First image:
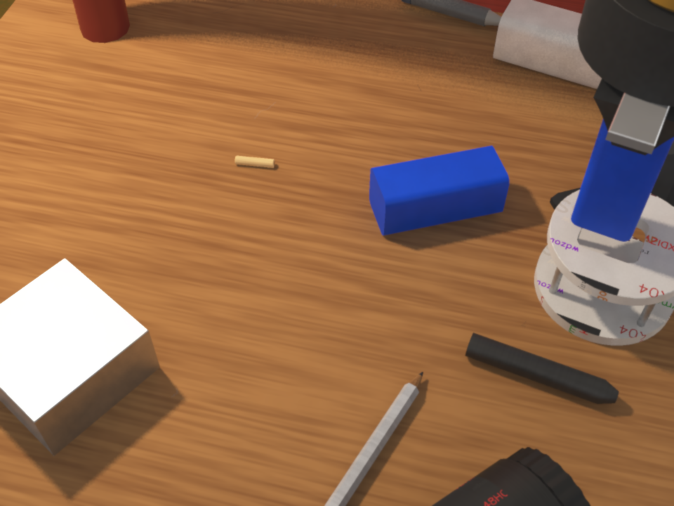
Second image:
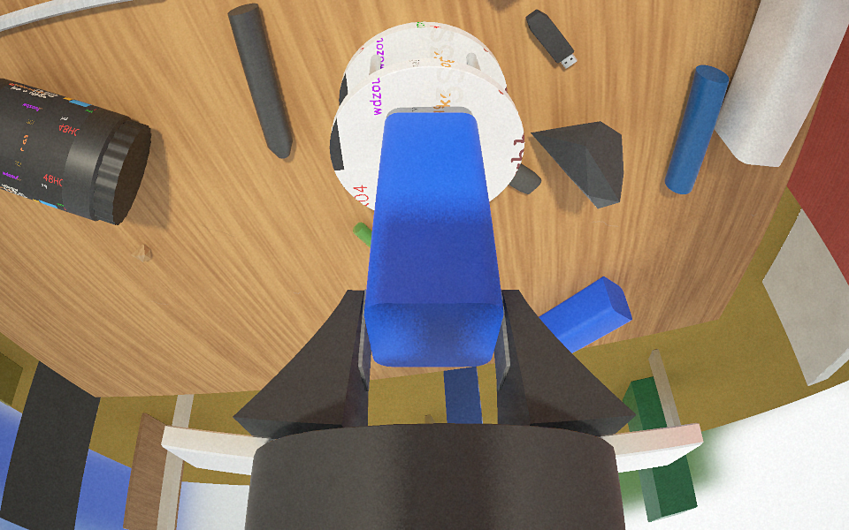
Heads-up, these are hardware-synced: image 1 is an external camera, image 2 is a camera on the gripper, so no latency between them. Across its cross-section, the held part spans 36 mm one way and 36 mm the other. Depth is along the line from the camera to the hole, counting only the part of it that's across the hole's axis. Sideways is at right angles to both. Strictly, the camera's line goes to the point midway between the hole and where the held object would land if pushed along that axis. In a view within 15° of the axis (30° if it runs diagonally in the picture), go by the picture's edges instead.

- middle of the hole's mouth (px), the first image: (613, 233)
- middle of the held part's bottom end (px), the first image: (607, 211)
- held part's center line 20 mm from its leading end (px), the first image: (615, 189)
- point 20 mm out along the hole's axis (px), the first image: (622, 211)
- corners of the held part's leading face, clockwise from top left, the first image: (586, 181), (645, 200), (629, 244), (568, 223)
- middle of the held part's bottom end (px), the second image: (430, 149)
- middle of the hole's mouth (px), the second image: (429, 142)
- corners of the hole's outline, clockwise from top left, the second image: (384, 108), (474, 106), (468, 173), (389, 175)
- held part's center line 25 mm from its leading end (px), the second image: (431, 191)
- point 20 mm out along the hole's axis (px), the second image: (432, 170)
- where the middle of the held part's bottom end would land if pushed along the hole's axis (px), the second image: (428, 127)
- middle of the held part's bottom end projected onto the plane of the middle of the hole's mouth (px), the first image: (600, 229)
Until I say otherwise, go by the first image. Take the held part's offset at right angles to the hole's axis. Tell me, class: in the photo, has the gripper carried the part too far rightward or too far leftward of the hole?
It has carried it too far leftward.
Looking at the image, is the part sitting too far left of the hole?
Yes
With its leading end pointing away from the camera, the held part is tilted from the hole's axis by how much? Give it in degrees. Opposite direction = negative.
2.5
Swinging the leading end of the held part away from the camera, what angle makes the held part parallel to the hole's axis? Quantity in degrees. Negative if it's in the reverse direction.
-2.5
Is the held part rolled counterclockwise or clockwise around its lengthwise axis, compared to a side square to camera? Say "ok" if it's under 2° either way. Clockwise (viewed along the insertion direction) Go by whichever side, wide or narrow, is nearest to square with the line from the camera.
ok
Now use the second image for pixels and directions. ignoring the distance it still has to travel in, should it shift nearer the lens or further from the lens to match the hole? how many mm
further from the lens, 8.0 mm
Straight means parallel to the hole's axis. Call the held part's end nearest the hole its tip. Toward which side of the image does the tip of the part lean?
Right
